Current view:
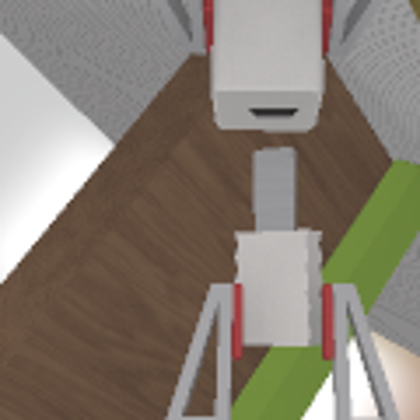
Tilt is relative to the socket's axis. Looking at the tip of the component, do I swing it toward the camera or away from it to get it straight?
Away
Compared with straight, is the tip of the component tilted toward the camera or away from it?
The tip is tilted 6.4° toward the camera.
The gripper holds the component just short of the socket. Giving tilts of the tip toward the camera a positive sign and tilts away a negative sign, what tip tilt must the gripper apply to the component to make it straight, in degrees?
-6.4°
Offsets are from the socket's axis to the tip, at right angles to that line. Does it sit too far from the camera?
Yes.
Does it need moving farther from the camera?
No.
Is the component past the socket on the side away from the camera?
Yes
